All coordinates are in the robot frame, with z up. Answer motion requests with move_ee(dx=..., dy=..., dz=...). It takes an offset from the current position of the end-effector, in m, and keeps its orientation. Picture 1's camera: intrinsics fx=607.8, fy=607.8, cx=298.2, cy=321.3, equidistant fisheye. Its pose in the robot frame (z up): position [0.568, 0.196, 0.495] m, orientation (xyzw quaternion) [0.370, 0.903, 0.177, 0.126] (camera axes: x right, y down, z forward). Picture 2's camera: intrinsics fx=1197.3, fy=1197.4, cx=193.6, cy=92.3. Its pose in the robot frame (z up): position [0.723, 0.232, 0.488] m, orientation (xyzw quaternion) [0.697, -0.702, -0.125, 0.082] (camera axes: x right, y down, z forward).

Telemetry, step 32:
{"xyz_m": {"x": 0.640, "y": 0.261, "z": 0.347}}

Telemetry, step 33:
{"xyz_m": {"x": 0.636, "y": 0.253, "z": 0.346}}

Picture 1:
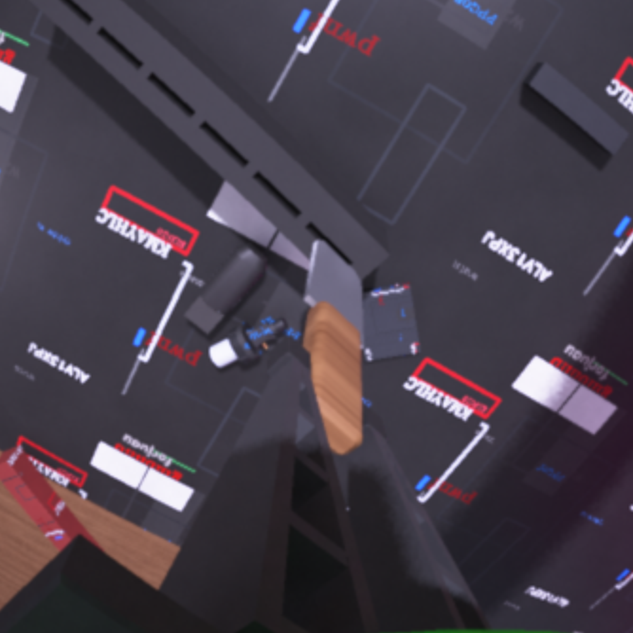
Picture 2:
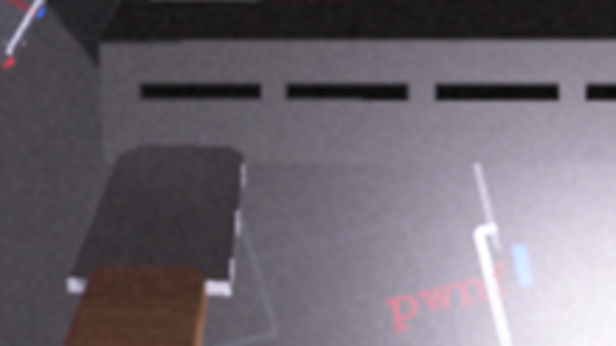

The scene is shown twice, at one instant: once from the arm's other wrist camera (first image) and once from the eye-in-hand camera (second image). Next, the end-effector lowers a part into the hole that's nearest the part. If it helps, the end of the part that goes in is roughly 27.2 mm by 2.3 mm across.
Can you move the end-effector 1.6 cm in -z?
move_ee(dx=0.000, dy=0.000, dz=-0.016)

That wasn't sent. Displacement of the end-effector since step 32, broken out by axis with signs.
{"x": -0.004, "y": -0.008, "z": -0.001}

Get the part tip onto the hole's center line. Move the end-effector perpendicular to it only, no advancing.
move_ee(dx=0.006, dy=-0.002, dz=0.000)
